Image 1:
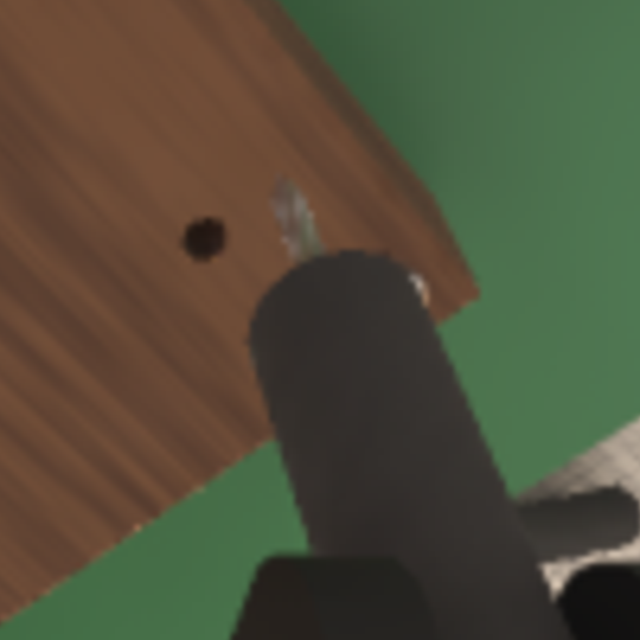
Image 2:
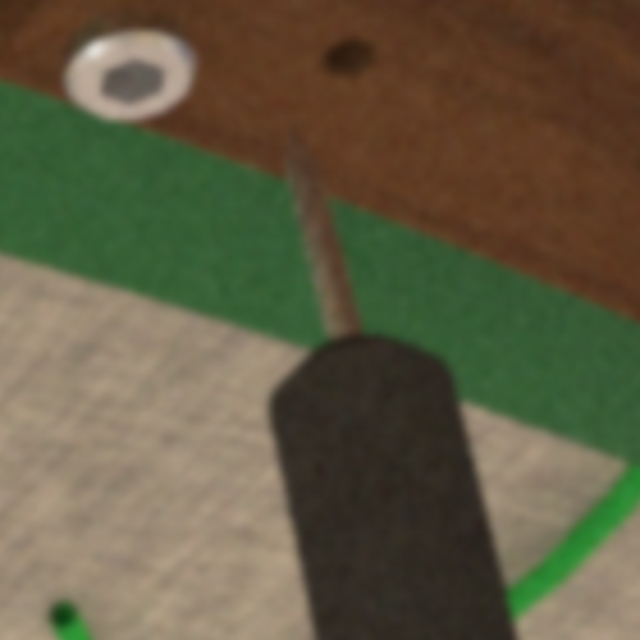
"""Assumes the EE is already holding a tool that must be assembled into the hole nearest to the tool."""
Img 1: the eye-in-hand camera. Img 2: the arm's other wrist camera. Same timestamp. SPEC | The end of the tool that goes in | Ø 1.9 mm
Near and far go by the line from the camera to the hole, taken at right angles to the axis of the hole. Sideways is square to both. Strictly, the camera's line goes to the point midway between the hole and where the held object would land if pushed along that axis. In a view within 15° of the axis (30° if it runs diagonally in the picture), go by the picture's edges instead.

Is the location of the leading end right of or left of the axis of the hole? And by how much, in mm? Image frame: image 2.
Left, 4.2 mm
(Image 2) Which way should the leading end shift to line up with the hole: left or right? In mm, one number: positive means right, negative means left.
4.2
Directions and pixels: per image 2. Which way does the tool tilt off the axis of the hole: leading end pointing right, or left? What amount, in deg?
0°
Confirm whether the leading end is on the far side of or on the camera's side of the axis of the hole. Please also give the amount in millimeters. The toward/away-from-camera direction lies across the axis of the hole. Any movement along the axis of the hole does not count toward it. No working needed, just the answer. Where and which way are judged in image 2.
Far side, 4.4 mm
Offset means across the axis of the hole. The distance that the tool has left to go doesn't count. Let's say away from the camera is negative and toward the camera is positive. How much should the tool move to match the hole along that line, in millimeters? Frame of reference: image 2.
+4.4 mm
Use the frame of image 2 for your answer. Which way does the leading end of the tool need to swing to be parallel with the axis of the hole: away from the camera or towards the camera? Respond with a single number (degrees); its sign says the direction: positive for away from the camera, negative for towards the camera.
0
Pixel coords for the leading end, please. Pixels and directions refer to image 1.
(278, 175)
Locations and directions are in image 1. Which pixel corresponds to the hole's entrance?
(205, 240)
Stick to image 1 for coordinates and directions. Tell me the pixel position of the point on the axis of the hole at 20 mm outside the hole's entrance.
(257, 411)
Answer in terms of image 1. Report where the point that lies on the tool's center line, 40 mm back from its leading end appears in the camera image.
(421, 560)
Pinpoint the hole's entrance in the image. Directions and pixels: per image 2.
(350, 59)
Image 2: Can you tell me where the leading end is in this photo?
(291, 127)
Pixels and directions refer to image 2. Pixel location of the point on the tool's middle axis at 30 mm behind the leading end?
(407, 598)
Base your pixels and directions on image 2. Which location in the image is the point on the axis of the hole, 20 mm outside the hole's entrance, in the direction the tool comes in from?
(436, 361)
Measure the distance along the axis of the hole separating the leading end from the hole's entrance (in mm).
0.1 mm
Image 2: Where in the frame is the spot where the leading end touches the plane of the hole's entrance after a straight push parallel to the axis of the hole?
(291, 125)
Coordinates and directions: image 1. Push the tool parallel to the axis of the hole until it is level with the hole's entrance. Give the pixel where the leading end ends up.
(278, 174)
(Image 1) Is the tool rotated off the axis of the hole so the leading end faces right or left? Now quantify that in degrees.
0°
